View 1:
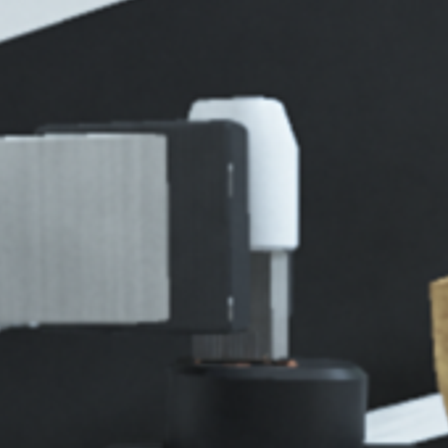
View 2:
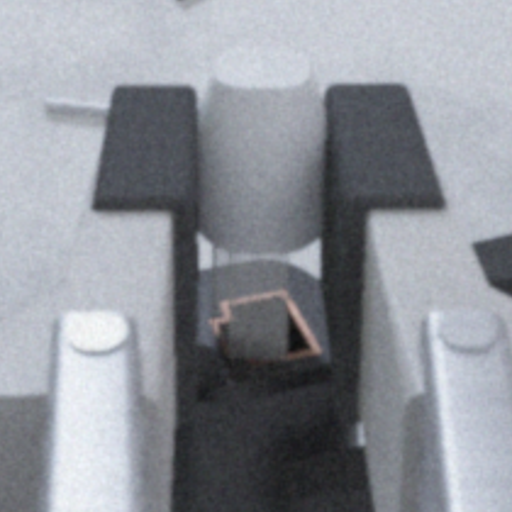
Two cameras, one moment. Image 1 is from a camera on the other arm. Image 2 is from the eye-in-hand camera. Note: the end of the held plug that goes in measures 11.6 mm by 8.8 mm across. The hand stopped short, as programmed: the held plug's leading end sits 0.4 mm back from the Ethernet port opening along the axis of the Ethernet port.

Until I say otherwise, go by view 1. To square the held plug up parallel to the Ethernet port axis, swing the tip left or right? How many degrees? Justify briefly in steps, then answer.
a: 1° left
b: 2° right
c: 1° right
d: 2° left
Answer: Tip at (239, 358)
30 mm back along its center line: (237, 139)
If it were straight, that would be at (245, 140)
The difference has a component of 7.8 px left
At about 7.33 px/mm, that's 7.8 / 7.33 = 1.1 mm
Its tail end leans asin(1.1 / 30) = 2° that way, so its tip points right
Answer: d
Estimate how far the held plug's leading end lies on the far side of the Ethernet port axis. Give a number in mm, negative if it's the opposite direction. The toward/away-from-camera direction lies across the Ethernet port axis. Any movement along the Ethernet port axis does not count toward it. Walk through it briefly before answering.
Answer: View 1: tip at (239, 358), Ethernet port at (245, 362)
View 2: tip at (259, 330), Ethernet port at (268, 327)
Let g be the gap along the axis, d the offset away from view 1's camera, and s the offset to the right in view 1
s ≈ -0.8 mm
In view 1 it looks 0.5 mm out along the axis: 1.0 g + 0.07 d = 0.5
In view 2 it looks -1.1 mm across the axis (right is positive): -0.96 d - 0.28 s = -1.1
Solving: g = 0.4 mm, d = 1.4 mm
Answer: 1.4
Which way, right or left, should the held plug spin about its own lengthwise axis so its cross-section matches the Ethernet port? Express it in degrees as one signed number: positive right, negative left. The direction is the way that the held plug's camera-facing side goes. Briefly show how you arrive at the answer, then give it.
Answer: Across its tip, its midline runs from (200, 358) to (280, 359)
Matched to the Ethernet port, that would run from (197, 359) to (281, 358)
So it's rolled about 20° left
Answer: 20
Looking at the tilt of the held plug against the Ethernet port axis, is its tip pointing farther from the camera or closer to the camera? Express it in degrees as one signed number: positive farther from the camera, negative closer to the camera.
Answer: 1
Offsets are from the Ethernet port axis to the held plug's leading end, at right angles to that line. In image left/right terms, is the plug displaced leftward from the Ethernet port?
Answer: Yes
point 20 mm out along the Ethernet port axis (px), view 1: (249, 216)
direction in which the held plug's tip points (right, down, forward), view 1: [0.01, 1.00, 0.08]
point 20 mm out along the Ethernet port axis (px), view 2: (264, 179)
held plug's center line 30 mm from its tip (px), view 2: (261, 105)
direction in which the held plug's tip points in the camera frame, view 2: [0.00, 0.95, 0.31]
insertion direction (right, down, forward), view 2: [0.03, 0.96, 0.28]
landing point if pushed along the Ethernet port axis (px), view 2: (259, 333)
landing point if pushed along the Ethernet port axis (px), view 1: (239, 361)
